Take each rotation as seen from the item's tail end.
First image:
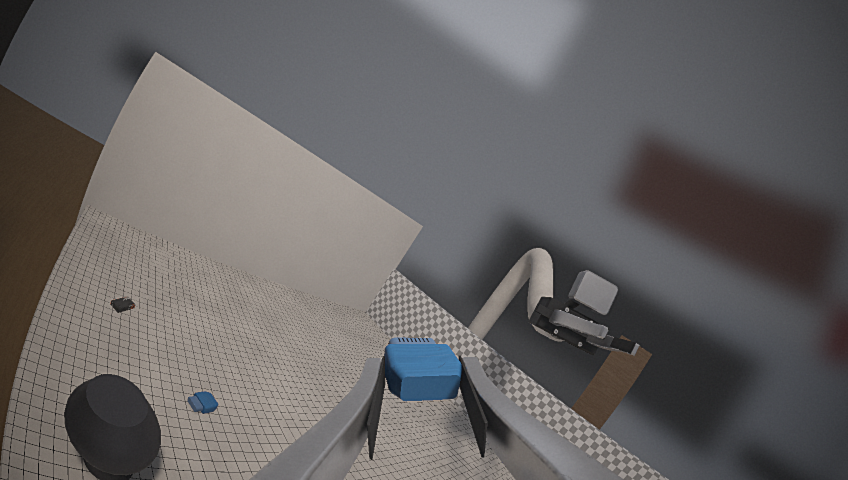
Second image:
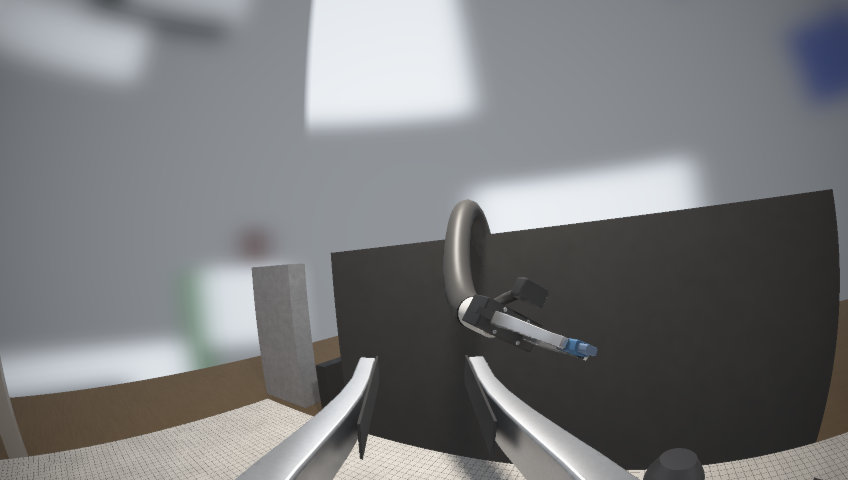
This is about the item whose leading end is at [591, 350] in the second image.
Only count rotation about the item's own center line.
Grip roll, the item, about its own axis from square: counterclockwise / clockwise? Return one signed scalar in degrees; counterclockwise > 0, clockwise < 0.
-6
